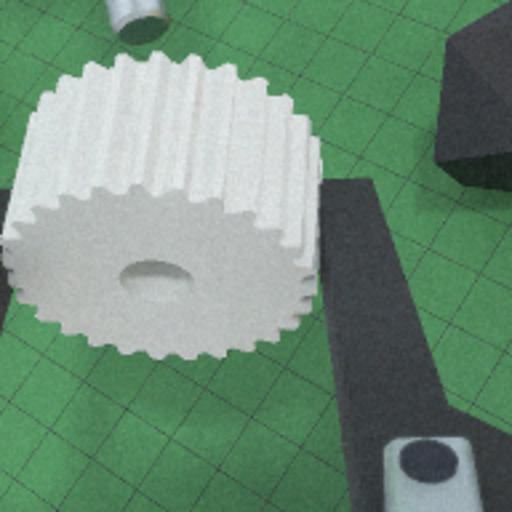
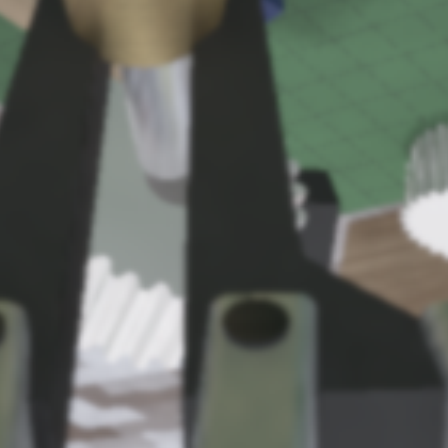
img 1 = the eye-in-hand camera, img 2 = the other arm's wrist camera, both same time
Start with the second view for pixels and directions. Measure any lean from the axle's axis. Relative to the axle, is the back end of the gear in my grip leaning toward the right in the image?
No
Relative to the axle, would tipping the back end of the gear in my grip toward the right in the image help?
Yes
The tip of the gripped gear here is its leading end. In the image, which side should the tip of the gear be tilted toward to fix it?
Left
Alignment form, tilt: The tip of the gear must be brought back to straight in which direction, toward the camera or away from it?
The tip must be brought back 11° toward the camera.
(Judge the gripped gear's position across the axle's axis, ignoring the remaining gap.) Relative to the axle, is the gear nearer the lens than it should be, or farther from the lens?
Farther
